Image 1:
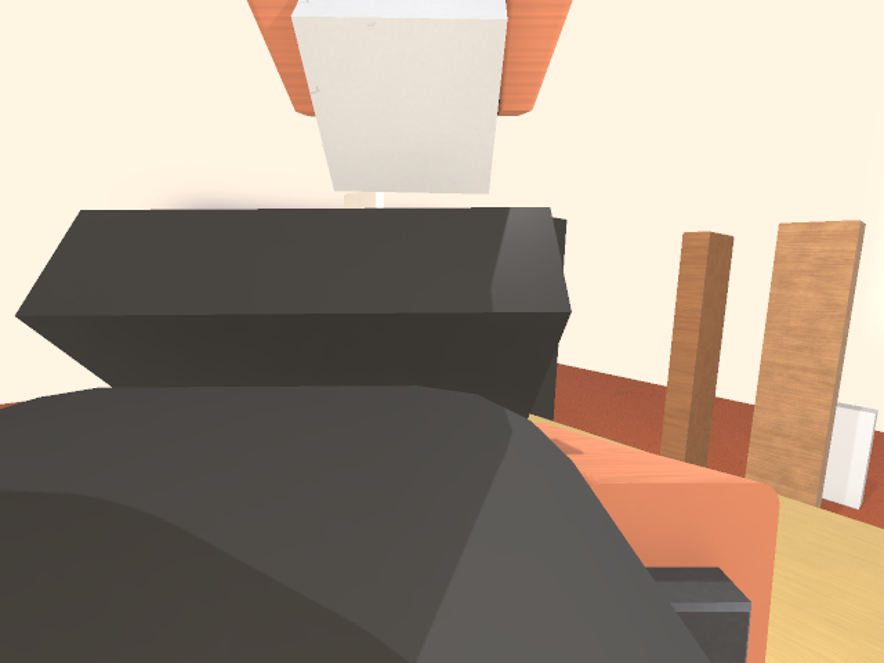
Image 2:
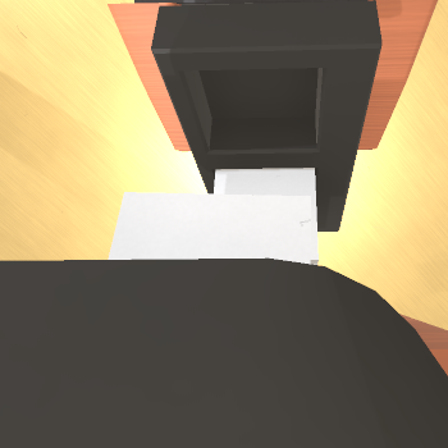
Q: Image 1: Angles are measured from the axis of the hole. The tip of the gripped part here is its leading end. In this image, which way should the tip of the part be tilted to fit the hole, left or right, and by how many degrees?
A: Right, 2 degrees

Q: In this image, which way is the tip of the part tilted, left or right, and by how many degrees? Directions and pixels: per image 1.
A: Left, 2 degrees

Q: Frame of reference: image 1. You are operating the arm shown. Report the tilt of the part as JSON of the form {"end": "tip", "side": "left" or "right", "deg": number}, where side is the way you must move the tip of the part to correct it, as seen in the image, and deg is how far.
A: {"end": "tip", "side": "right", "deg": 2}

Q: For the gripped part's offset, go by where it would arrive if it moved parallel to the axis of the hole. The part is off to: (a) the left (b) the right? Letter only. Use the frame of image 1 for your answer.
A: b

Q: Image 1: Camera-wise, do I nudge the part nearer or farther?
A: farther

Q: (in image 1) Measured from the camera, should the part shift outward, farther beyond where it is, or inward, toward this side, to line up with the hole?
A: Outward

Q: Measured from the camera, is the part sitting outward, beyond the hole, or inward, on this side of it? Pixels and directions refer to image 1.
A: Inward
